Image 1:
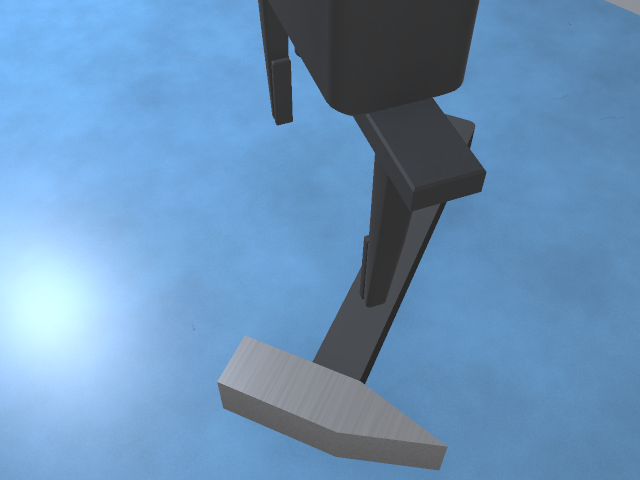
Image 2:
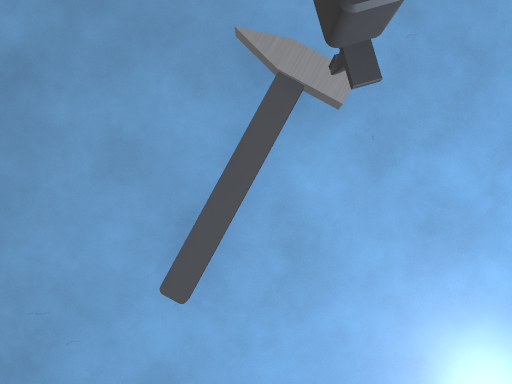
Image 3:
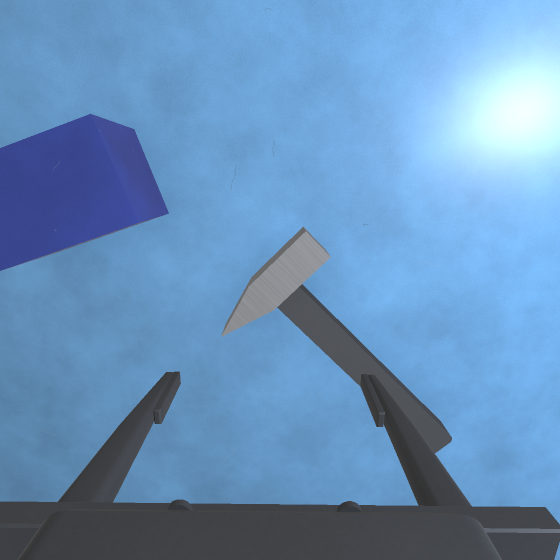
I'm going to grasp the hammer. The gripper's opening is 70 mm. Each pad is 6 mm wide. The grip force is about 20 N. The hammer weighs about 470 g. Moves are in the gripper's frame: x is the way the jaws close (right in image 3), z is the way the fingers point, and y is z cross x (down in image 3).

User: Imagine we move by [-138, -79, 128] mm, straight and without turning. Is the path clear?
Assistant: No.

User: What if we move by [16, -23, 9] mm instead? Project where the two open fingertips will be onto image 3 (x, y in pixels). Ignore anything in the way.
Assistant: [223, 314] and [399, 317]

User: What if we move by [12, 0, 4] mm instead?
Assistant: [213, 371] and [387, 374]

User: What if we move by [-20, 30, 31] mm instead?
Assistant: [160, 396] and [301, 398]

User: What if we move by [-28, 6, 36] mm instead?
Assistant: [142, 347] and [285, 349]

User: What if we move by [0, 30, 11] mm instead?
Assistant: [191, 425] and [349, 427]

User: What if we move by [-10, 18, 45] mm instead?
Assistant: [187, 360] and [320, 362]

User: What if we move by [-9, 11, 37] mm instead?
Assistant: [184, 356] and [324, 358]
